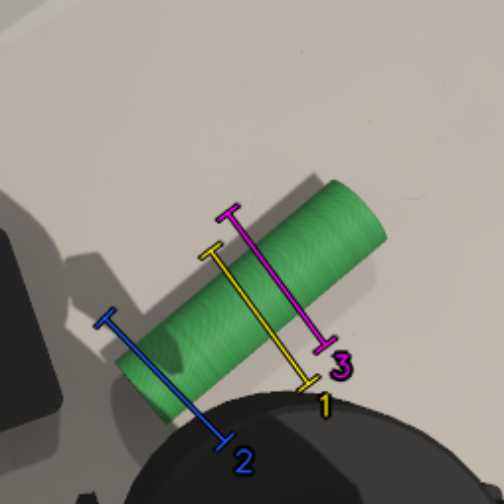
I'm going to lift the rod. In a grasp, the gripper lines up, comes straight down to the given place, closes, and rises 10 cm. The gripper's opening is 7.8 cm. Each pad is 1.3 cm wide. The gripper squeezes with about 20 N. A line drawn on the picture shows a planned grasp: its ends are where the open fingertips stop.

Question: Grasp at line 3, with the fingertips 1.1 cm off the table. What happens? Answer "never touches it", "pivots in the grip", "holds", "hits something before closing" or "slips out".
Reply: holds
